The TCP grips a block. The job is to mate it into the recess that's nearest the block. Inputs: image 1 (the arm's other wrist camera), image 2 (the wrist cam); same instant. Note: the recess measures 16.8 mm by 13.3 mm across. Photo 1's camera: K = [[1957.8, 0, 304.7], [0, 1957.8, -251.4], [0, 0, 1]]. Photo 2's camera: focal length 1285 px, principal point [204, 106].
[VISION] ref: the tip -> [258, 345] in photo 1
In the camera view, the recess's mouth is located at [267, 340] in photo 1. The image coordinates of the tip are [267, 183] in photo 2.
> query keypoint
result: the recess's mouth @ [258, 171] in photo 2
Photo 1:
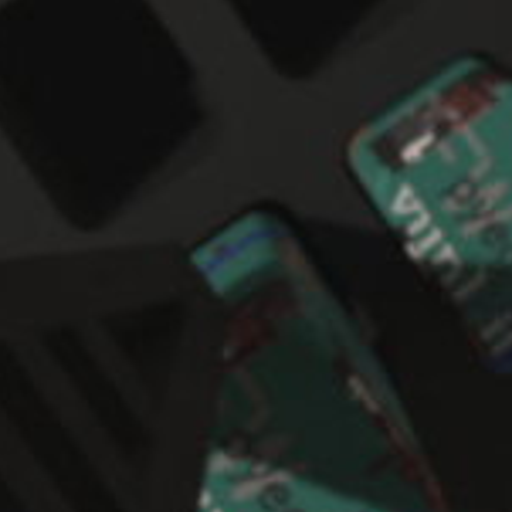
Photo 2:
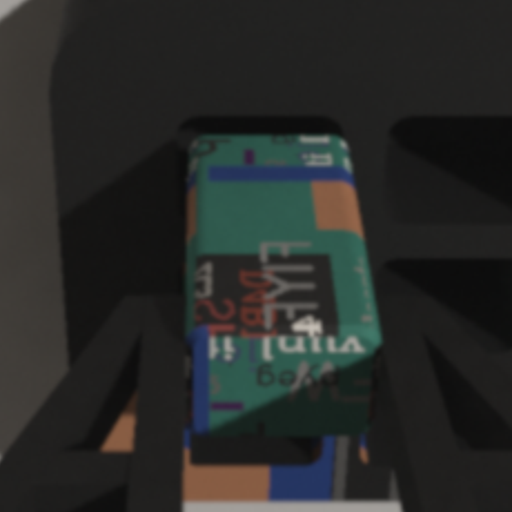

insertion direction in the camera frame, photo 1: [-0.09, 0.04, 1.00]
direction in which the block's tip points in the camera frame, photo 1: [-0.09, 0.04, 1.00]
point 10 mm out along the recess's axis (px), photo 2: [262, 230]
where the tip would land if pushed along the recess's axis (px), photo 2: [266, 168]
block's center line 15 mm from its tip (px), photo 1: [274, 411]
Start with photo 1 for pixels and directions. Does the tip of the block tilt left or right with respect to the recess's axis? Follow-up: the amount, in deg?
0.0°
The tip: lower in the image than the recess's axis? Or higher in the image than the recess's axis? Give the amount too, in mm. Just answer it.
0.3 mm higher
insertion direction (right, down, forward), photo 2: [0.00, -0.51, 0.86]
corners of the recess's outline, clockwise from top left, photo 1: [118, 298], [276, 184], [414, 381], [258, 497]
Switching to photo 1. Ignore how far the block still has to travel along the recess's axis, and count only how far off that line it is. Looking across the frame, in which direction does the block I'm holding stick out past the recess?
To the left.
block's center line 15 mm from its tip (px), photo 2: [274, 277]
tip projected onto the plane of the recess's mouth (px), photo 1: [256, 335]
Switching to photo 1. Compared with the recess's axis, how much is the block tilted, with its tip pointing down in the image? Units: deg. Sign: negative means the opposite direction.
0.0
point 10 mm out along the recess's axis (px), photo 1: [278, 381]
